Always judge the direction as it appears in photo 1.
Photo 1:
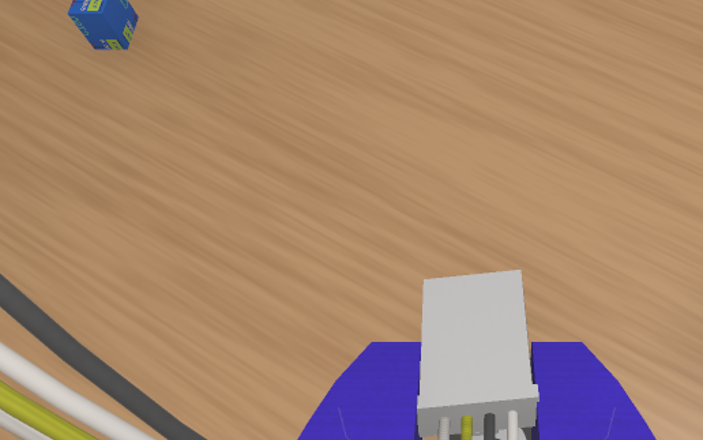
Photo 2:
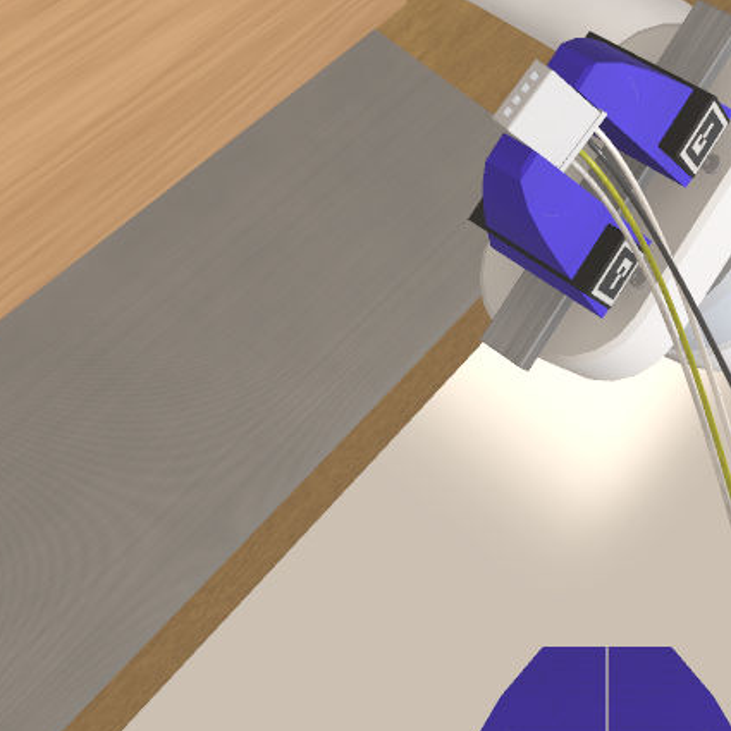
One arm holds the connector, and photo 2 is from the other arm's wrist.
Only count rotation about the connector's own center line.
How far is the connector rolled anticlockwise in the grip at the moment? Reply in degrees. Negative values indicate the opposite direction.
7
